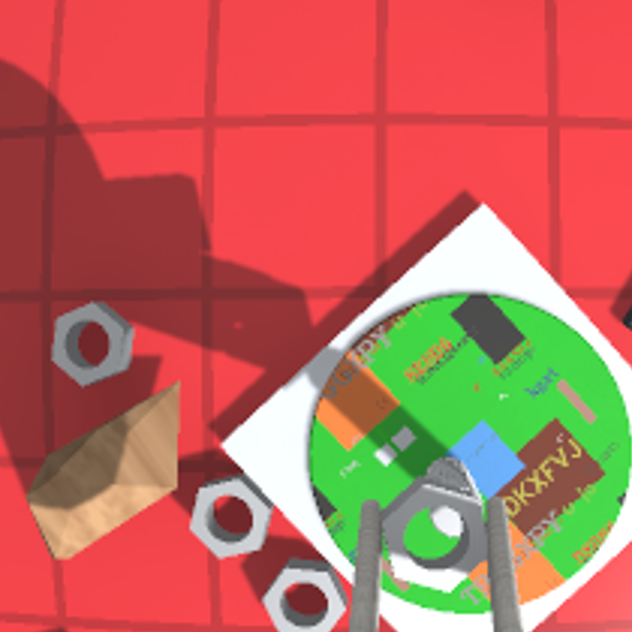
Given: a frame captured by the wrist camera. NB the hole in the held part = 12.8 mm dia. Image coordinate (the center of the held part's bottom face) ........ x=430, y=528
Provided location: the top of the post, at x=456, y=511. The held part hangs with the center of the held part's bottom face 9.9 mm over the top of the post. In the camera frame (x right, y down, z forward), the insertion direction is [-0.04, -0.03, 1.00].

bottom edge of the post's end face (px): x=456, y=537
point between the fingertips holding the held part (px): x=433, y=525
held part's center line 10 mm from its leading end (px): x=436, y=538
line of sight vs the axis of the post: 13°
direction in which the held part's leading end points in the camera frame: [-0.13, 0.00, 0.99]
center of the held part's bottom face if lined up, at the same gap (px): x=459, y=521
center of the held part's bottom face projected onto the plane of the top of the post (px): x=429, y=517
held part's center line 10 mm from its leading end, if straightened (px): x=432, y=540
